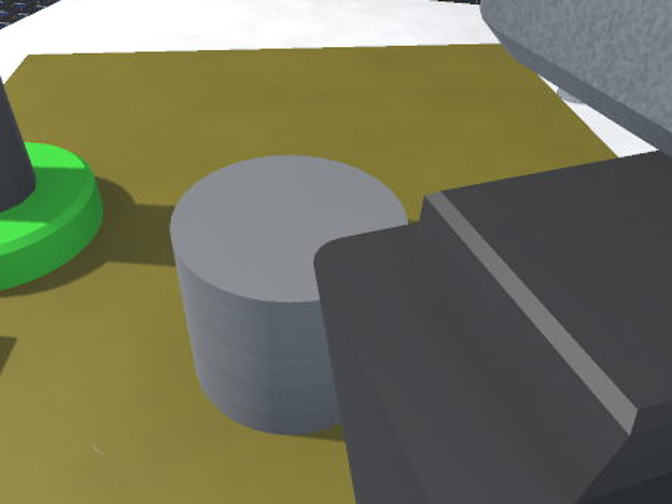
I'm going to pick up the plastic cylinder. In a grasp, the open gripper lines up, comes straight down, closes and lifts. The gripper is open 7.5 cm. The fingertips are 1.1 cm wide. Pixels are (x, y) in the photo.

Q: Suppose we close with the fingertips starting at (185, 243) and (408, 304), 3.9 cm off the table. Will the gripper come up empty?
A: No
